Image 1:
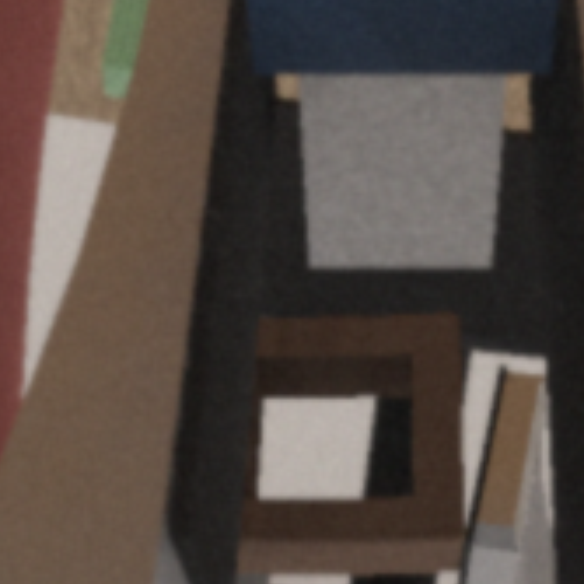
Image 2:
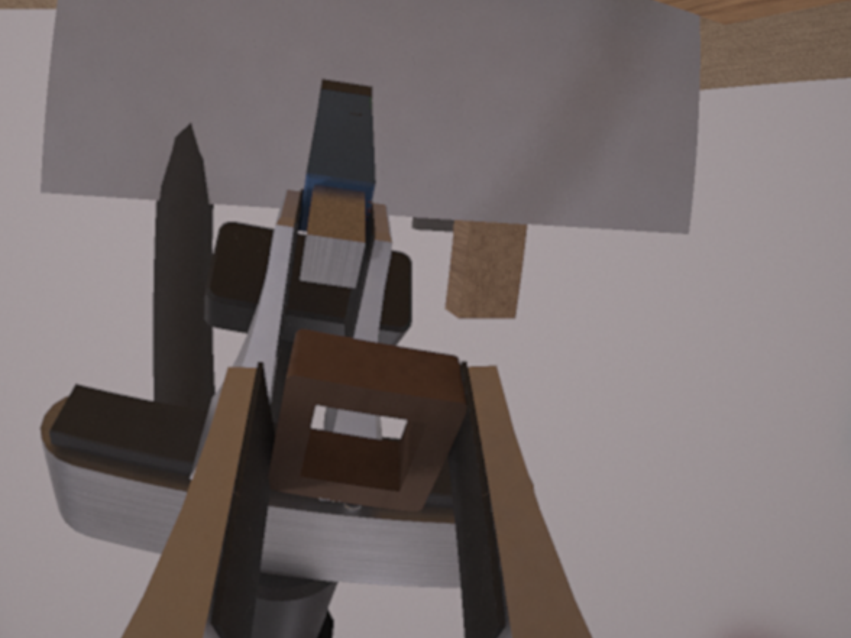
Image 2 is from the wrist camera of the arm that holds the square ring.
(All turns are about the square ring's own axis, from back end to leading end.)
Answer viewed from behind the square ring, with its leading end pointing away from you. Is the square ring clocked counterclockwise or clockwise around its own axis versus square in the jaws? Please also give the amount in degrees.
Clockwise, 12 degrees
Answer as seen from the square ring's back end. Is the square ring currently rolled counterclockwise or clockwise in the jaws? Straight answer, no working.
Clockwise
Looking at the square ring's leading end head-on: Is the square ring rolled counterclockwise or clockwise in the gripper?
Counterclockwise
